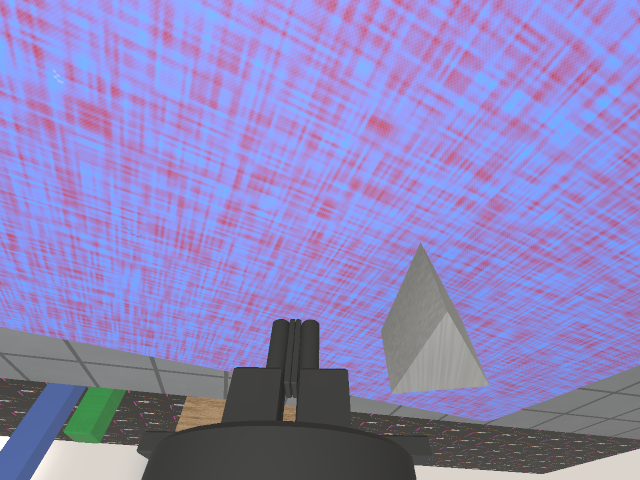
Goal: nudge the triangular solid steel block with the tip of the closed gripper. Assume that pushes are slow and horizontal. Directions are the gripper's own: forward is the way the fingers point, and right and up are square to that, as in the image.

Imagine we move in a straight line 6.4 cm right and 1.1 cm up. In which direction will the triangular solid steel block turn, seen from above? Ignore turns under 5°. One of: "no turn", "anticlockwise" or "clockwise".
clockwise

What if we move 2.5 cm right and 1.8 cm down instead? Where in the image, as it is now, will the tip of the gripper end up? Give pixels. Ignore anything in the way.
(347, 348)

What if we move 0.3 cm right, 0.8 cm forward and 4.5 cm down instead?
(305, 357)

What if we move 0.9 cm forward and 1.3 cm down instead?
(298, 325)
